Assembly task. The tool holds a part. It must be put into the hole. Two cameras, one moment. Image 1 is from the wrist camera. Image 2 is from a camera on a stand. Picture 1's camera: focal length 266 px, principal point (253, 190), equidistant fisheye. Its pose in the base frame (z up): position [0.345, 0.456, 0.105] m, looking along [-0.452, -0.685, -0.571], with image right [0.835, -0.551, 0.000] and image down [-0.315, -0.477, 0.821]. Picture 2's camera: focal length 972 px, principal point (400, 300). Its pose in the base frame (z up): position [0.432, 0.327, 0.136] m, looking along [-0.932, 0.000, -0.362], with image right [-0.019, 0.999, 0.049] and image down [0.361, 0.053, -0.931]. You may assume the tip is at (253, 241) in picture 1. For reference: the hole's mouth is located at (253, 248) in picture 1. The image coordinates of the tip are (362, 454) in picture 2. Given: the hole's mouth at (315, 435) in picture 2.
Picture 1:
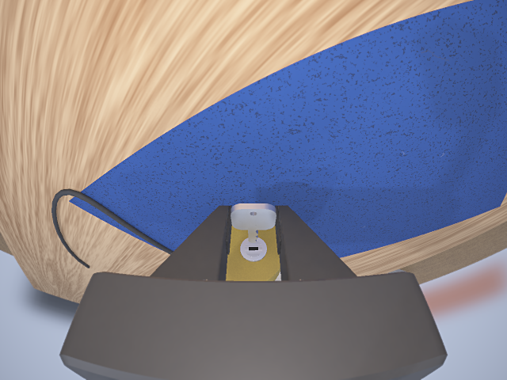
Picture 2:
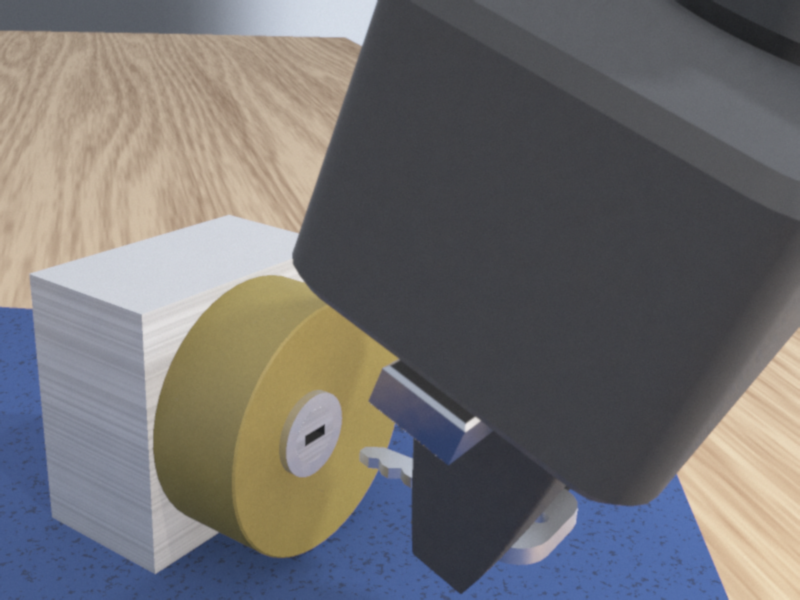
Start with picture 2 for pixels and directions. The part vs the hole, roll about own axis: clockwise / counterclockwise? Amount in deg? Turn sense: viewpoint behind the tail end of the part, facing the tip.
0.0°
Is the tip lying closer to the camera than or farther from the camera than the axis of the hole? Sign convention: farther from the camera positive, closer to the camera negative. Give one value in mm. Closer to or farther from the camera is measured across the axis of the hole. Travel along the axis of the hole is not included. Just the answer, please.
0.0
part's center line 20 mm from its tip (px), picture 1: (253, 228)
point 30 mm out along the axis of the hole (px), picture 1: (253, 230)
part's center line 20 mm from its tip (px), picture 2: (443, 486)
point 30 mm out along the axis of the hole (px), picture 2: (433, 482)
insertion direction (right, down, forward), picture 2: [-0.83, -0.24, 0.51]
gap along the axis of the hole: 12.6 mm
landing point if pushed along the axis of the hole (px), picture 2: (315, 435)
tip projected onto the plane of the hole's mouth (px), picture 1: (253, 248)
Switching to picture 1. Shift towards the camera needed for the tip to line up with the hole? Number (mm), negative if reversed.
0.0
